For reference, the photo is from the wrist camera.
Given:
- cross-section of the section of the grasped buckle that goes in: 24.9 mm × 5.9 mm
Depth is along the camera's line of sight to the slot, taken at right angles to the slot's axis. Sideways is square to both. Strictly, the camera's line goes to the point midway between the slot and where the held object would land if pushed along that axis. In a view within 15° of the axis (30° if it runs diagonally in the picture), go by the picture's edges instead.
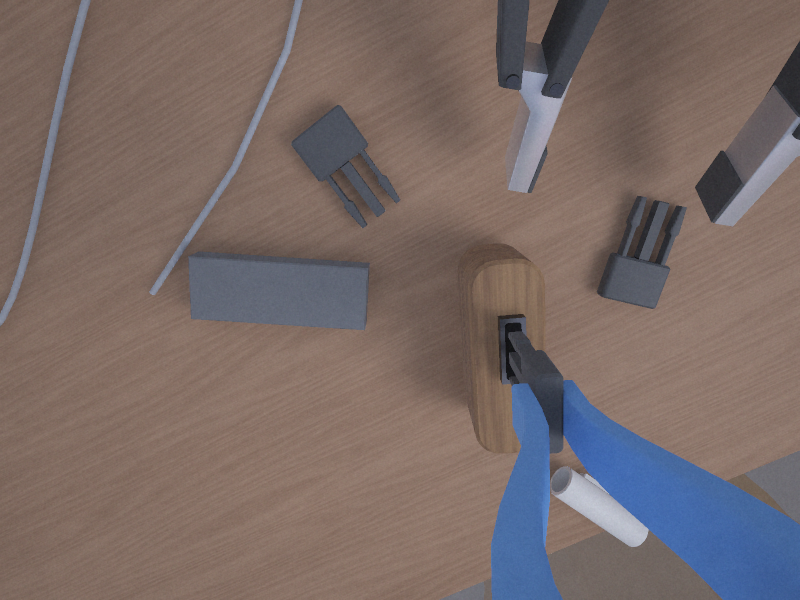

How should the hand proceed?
It's lined up and straight, so push it straight in.
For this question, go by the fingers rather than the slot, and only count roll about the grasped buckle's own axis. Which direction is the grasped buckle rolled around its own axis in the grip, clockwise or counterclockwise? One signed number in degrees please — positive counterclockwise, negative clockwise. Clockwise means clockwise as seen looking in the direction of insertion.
0
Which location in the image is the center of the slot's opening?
(513, 351)
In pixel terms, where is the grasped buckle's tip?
(516, 357)
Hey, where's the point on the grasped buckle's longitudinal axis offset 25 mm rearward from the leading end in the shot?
(530, 382)
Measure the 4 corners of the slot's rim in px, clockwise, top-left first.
(504, 323), (521, 322), (522, 379), (506, 380)
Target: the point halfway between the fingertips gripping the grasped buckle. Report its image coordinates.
(541, 401)
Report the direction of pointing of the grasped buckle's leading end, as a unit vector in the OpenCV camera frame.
[0.00, -0.27, 0.96]
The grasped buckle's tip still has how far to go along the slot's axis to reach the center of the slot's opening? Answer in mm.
5.3 mm
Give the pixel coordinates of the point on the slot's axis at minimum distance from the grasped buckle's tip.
(516, 356)
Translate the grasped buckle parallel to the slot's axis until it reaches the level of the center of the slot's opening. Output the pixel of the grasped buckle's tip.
(513, 352)
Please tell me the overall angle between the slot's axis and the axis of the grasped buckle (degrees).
0
